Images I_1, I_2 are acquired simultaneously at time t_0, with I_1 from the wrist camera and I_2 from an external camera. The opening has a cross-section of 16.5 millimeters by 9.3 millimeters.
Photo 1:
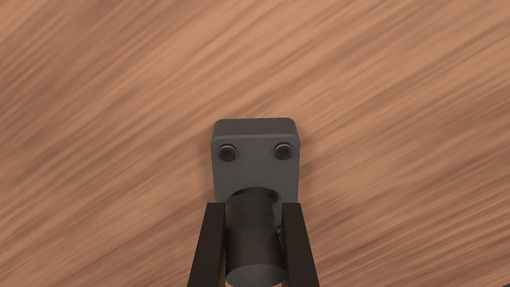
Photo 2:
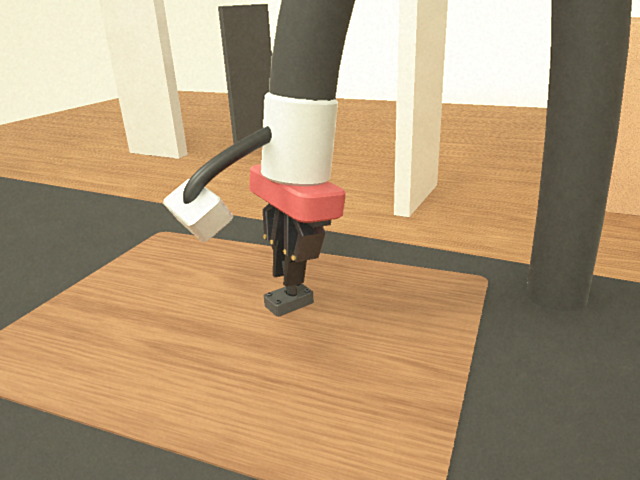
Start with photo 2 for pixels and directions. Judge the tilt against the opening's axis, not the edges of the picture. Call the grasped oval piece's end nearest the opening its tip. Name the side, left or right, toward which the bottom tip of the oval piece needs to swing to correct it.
left
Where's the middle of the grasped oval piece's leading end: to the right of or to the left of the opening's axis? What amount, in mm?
right, 1 mm
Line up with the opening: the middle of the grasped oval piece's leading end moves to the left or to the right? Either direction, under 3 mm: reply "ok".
ok
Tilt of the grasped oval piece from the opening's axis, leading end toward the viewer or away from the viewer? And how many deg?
toward, 2 degrees
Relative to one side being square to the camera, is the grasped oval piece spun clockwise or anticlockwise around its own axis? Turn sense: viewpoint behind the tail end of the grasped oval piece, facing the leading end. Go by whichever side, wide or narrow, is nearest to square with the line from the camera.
anticlockwise
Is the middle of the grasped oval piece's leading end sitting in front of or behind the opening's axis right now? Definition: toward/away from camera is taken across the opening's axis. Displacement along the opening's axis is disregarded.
in front
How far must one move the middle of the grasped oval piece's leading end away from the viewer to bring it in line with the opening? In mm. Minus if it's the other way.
2
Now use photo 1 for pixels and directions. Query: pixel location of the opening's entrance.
(255, 199)
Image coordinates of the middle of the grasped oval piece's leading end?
(248, 204)
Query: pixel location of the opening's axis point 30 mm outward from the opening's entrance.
(258, 266)
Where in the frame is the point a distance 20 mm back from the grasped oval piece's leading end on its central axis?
(252, 243)
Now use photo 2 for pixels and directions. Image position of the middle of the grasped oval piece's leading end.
(291, 291)
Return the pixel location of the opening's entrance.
(290, 292)
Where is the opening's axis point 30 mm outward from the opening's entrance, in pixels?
(288, 266)
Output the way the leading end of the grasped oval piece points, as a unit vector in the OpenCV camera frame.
[0.11, 0.90, 0.42]
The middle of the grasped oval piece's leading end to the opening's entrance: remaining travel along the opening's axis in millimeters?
2 mm
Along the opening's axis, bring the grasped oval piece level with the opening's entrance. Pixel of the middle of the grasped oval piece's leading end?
(291, 293)
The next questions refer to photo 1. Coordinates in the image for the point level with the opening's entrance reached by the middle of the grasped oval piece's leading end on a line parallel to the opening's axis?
(248, 200)
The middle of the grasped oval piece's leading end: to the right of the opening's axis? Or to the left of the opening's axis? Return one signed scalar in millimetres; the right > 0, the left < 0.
-3
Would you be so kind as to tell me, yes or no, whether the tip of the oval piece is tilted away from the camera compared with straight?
Yes
